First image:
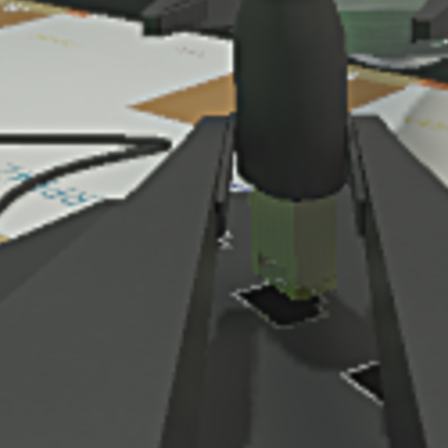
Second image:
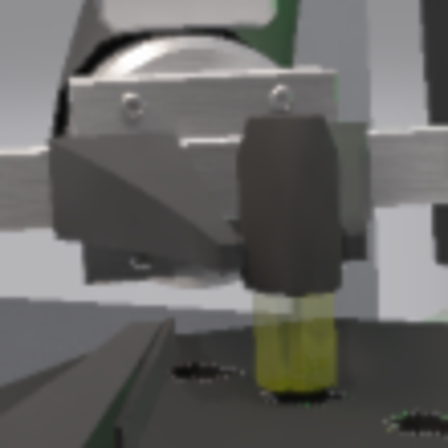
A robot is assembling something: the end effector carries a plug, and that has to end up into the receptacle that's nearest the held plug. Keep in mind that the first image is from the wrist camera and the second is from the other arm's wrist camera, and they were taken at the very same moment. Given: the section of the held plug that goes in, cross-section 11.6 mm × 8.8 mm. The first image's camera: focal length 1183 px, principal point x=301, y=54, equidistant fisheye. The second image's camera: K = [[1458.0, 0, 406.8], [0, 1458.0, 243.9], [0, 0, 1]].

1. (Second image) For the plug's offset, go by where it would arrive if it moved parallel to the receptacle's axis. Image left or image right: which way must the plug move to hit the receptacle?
Image right
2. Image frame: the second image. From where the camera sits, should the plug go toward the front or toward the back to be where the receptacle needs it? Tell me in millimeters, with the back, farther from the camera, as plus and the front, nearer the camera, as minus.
+2.4 mm
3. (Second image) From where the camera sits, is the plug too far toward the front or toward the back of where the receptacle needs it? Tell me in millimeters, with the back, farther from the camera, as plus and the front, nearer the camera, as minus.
-2.4 mm
